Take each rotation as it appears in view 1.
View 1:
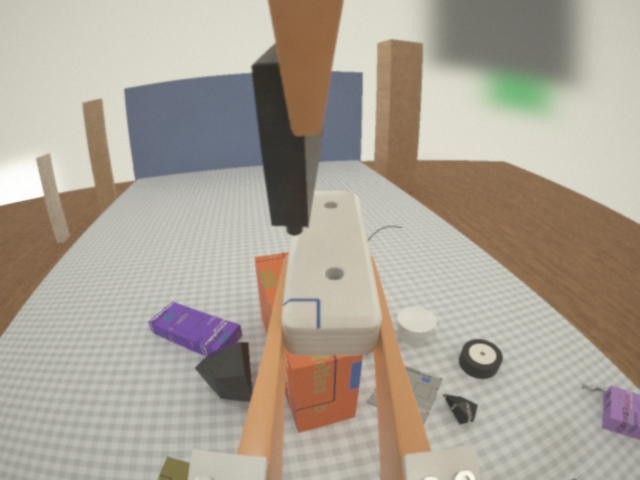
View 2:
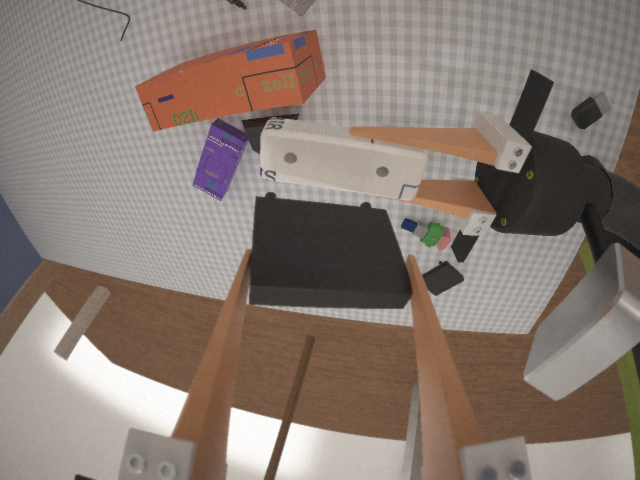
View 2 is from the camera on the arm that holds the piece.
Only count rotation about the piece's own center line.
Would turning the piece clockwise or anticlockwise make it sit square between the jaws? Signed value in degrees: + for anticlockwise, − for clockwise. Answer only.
11
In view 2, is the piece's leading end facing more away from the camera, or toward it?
away
